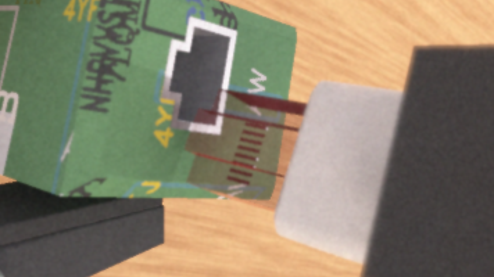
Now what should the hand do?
Tilt the held connector's tail end 2.9 degrees to the near side, pivoting on its leading end. Roll it 12.7 degrees counterclockwise, as seen from its tail end. Move the held connector 7.7 mm toward the top of the picture. Then push it straight in.
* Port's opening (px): [204, 77]
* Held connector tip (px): [217, 142]
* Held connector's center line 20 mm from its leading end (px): [362, 176]
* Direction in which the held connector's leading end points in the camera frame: [-0.78, -0.06, 0.62]
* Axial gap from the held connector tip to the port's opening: 3.9 mm
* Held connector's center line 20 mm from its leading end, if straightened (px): [358, 169]
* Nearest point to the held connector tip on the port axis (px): [227, 79]
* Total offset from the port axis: 7.7 mm
